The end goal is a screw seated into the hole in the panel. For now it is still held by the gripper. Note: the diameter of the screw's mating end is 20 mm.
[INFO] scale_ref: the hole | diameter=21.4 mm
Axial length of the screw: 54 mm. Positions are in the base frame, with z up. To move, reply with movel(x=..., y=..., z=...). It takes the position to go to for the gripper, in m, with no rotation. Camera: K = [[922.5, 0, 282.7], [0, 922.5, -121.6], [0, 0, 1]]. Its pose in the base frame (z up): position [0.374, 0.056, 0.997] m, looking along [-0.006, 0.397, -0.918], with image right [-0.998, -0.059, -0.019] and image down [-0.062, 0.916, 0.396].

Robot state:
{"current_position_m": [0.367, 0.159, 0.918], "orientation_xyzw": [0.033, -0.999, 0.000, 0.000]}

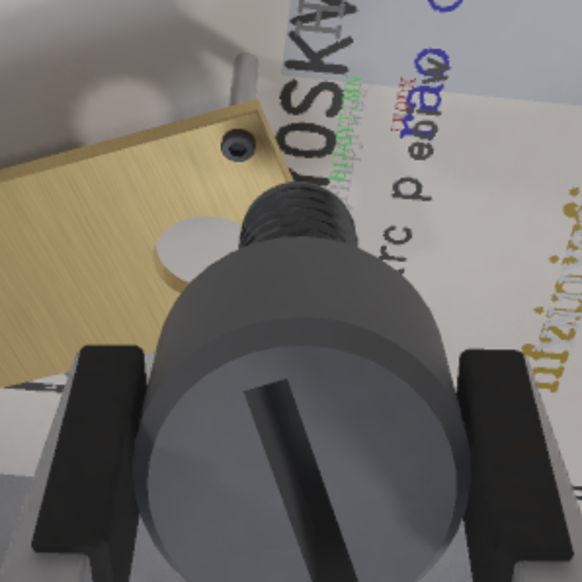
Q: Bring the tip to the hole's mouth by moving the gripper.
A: movel(x=0.383, y=0.180, z=0.905)
